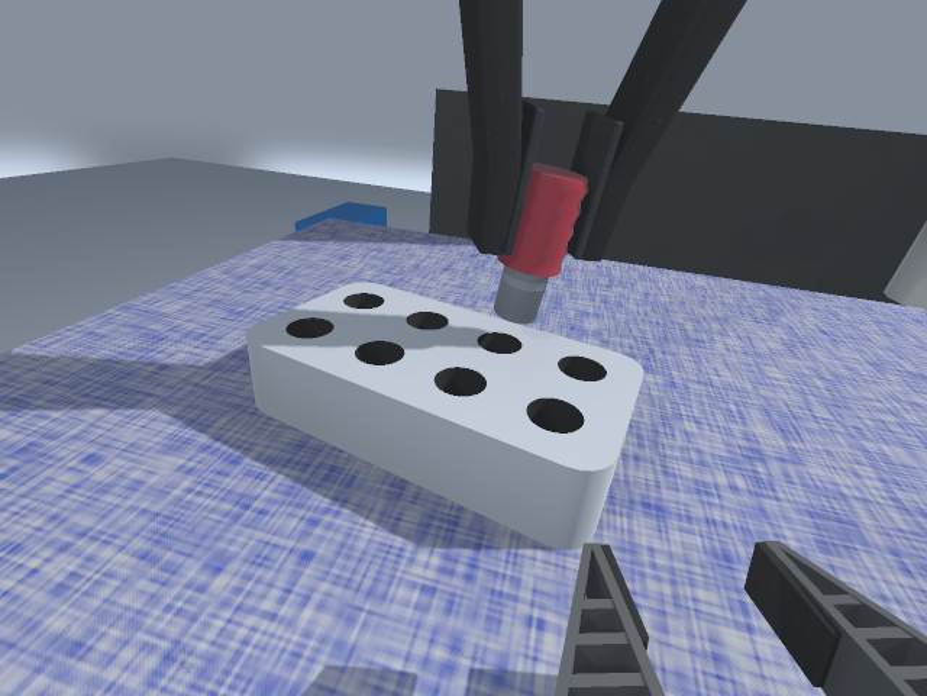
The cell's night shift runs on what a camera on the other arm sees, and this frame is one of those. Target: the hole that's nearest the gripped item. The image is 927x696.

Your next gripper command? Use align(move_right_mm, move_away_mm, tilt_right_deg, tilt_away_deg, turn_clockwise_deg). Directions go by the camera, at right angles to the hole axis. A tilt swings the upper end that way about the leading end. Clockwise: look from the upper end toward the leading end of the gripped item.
align(-3.5, -3.3, -7, 2, 0)
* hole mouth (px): (499, 342)
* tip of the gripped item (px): (514, 313)
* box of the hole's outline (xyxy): [477, 332, 522, 354]
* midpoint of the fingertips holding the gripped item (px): (533, 245)
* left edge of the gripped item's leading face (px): (494, 308)
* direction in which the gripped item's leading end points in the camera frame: [-0.20, 0.85, 0.48]
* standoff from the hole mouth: 9.6 mm
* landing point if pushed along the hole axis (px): (510, 339)
